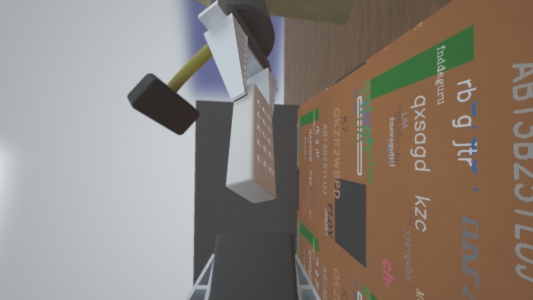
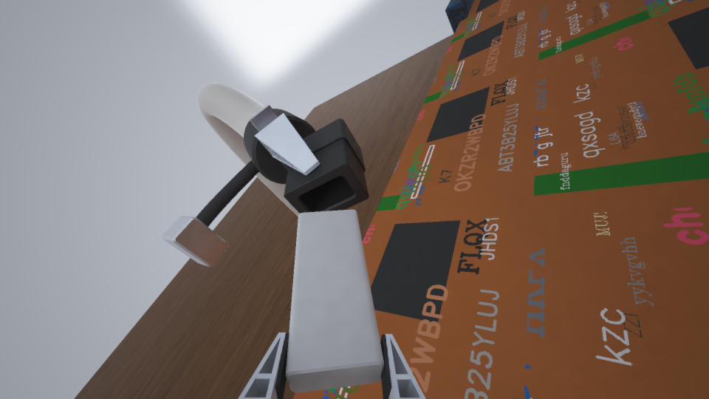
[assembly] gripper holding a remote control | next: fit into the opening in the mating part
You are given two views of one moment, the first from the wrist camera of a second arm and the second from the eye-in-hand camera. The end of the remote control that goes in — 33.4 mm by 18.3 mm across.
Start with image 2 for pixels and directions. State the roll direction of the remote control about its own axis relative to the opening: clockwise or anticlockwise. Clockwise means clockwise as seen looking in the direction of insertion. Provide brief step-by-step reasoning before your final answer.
Across its leading end, its midline runs from (301, 223) to (355, 220)
Matched to the opening, that would run from (305, 233) to (352, 210)
So it's rolled about 29° clockwise
So: Clockwise

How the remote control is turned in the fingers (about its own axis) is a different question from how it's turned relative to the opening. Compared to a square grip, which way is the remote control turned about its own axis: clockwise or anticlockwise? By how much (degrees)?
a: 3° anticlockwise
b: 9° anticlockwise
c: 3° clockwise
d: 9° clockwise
a

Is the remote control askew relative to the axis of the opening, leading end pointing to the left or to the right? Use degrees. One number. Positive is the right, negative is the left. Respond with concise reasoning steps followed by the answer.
Leading end at (328, 222)
50 mm back along its center line: (332, 298)
If it were straight, that would be at (330, 300)
The difference has a component of 2.1 px to the right
At about 2.25 px/mm, that's 2.1 / 2.25 = 0.9 mm
Its back end leans asin(0.9 / 50) = 1° that way, so its leading end points to the left
So: -1

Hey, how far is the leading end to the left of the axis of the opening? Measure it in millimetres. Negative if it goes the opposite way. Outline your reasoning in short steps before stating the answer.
Leading end at (328, 222), opening at (327, 196)
Gap along the axis ≈ 27.3 mm
Pushed straight in, it lands at (327, 193)
Its miss has a component of 0.7 px to the right
Scale that way ≈ 1.5 px/mm
Offset = 0.7 / 1.5 = 0.5 mm
So: -0.5

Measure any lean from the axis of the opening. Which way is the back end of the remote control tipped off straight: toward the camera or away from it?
The back end is tipped toward the camera.

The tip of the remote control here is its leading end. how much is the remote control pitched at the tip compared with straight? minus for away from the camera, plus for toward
-2°

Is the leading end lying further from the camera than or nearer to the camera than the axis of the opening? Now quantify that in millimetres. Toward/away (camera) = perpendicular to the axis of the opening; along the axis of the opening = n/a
3.0 mm nearer

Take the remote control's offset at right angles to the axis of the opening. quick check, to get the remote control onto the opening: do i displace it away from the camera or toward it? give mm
away from the camera, 3.0 mm

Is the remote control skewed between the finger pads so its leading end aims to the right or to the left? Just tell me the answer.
Left
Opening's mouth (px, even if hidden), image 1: (255, 241)
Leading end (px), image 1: (252, 193)
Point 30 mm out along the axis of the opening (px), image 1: (256, 187)
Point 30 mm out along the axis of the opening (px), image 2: (327, 229)
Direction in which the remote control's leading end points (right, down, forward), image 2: [-0.11, -0.61, 0.78]
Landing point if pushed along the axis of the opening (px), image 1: (250, 242)

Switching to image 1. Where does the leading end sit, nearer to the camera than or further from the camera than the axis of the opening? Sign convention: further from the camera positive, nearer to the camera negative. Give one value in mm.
2.0

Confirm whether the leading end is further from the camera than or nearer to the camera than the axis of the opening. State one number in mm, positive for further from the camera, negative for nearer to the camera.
2.0
